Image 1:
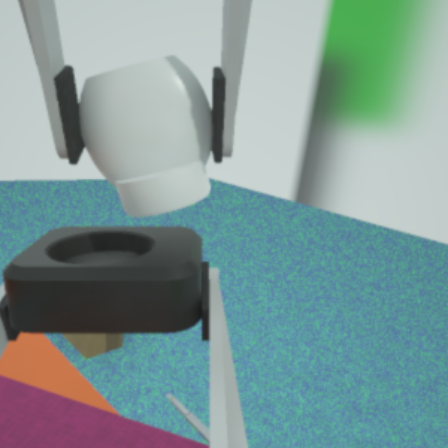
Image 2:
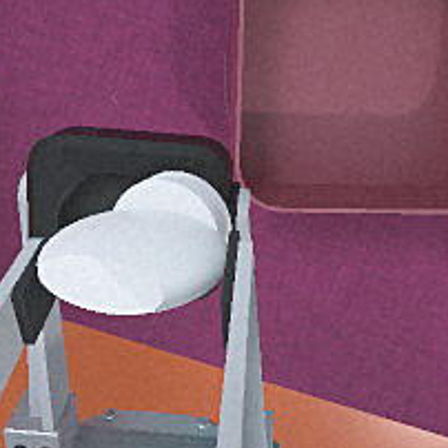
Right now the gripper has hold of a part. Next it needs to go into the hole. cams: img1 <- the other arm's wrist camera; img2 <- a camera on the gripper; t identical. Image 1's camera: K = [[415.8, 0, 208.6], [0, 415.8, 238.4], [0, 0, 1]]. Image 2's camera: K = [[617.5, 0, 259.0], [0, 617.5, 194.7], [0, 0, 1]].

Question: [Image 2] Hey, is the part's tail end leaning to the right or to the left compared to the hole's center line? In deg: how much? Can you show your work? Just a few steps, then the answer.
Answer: Leading end at [181, 224]
30 mm back along its center line: [113, 274]
If it were straight, that would be at [153, 275]
The difference has a component of 41.5 px to the left
At about 5.76 px/mm, that's 41.5 / 5.76 = 7.2 mm
Its tail end leans asin(7.2 / 30) = 14° that way, so its leading end points to the right
Answer: Left, 14 deg
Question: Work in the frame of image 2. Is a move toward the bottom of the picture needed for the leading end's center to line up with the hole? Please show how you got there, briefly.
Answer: Leading end at [181, 224], hole at [113, 229]
Gap along the axis ≈ 10.4 mm
Pushed straight in, it lands at [187, 211]
Its miss has a component of 19.1 px toward the top of the picture
Scale that way ≈ 4.06 px/mm
Offset = 19.1 / 4.06 = 4.7 mm
Answer: Yes
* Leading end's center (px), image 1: [168, 202]
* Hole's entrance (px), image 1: [101, 245]
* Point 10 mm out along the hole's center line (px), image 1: [98, 208]
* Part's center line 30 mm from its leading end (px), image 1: [136, 88]
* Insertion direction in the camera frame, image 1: [0.00, 0.95, 0.30]
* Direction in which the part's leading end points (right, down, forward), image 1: [0.24, 0.92, 0.32]
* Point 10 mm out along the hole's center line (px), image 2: [101, 243]
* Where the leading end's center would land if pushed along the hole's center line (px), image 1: [169, 238]
